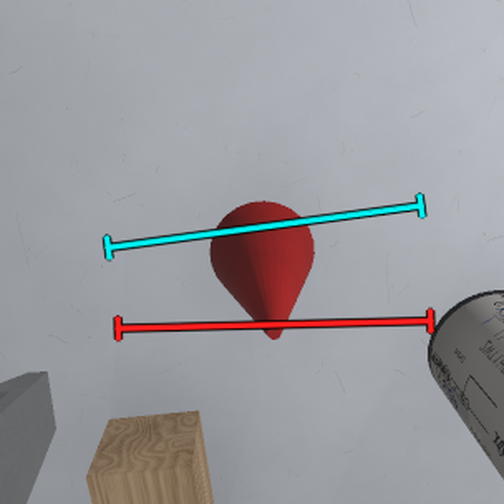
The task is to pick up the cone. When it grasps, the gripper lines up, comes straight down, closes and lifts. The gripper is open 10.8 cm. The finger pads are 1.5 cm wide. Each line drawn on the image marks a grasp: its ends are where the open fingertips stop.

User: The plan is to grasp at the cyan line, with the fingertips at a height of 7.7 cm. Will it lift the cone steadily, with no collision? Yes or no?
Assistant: No
